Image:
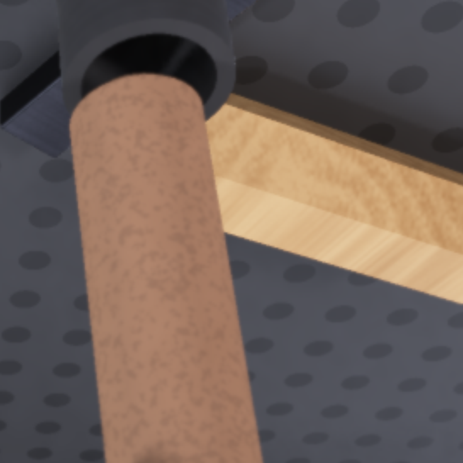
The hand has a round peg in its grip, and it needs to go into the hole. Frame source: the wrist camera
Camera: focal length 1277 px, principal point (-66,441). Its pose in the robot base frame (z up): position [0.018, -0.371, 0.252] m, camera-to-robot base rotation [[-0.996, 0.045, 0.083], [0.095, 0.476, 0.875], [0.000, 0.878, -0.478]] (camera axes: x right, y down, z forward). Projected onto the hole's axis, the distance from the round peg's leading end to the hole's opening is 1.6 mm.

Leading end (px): (133,106)
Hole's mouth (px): (148,84)
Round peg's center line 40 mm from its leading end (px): (179,433)
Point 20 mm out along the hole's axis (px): (164,231)
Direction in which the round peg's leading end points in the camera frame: [-0.04, -0.90, 0.44]
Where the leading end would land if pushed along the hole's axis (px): (132,95)

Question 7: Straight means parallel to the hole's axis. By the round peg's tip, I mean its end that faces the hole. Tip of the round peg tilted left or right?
Left

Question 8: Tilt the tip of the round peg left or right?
Right

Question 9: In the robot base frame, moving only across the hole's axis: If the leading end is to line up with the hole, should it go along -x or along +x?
-x

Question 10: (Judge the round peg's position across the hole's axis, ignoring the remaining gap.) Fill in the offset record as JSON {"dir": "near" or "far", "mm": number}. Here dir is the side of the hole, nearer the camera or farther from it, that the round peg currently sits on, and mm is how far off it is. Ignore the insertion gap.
{"dir": "far", "mm": 1}

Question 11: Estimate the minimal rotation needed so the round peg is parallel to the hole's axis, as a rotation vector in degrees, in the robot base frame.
[3, 2, 0]

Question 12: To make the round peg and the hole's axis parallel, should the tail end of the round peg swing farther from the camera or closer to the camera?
Closer

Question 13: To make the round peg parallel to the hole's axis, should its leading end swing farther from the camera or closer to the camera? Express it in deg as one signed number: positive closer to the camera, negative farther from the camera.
-3

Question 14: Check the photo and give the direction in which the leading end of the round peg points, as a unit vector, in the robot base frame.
[0.04, -0.05, -1.00]

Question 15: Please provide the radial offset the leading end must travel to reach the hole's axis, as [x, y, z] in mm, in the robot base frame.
[-1.6, -1.5, 0.0]
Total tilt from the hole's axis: 3°
